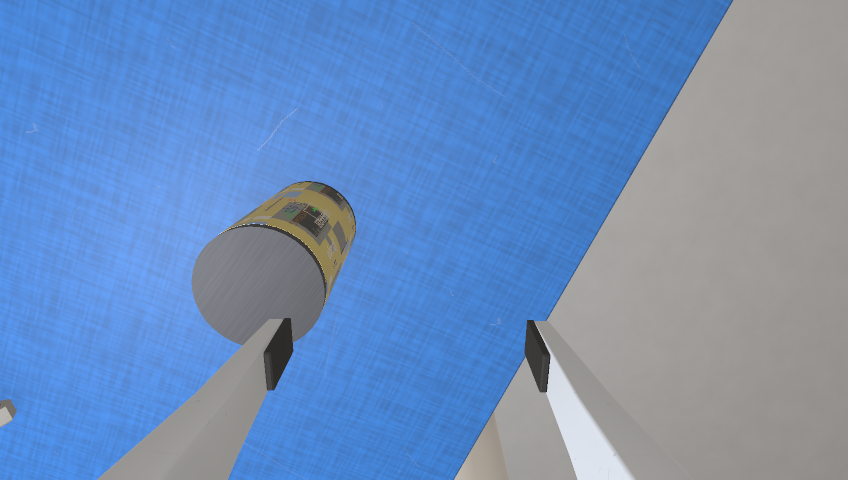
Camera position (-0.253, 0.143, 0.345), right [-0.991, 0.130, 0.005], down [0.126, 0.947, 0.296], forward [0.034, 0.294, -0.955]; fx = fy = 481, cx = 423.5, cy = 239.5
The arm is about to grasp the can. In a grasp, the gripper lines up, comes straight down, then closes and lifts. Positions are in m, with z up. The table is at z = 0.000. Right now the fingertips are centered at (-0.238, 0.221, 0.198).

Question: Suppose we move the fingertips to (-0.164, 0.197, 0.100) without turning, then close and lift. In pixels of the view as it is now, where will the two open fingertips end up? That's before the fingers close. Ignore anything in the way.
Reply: (191, 218) and (342, 219)

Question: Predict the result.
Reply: A finger catches its edge, and pushes it aside.

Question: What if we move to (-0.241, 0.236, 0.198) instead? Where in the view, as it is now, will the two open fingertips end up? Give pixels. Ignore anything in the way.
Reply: (308, 370) and (535, 371)

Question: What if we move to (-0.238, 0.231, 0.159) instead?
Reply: (321, 310) and (508, 312)

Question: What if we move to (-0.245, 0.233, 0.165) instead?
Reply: (336, 317) and (527, 319)

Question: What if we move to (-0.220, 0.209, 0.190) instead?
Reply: (239, 299) and (466, 301)

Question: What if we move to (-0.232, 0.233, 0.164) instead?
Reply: (305, 321) and (495, 322)

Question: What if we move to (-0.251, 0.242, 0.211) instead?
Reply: (333, 404) and (576, 406)

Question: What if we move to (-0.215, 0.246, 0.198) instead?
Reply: (244, 402) and (466, 404)

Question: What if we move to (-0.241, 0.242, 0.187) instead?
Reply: (318, 368) and (530, 370)
